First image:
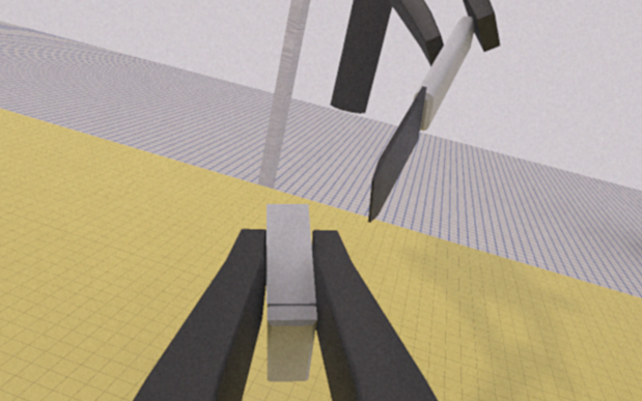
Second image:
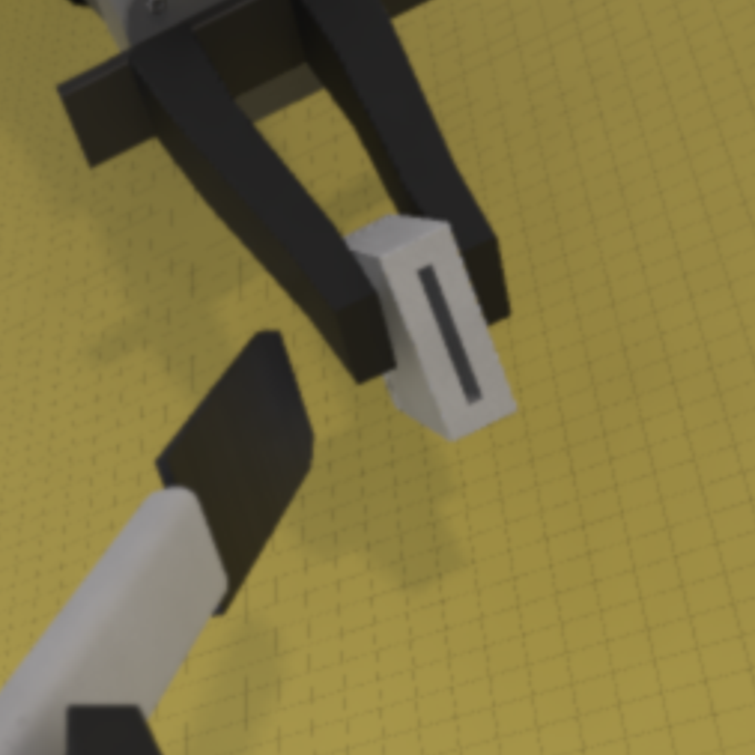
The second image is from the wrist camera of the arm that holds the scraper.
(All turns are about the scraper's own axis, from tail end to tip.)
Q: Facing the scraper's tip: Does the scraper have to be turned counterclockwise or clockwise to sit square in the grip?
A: counterclockwise

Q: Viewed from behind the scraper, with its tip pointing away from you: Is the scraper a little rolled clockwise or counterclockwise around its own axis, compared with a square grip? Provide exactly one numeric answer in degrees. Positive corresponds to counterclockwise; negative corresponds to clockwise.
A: 26
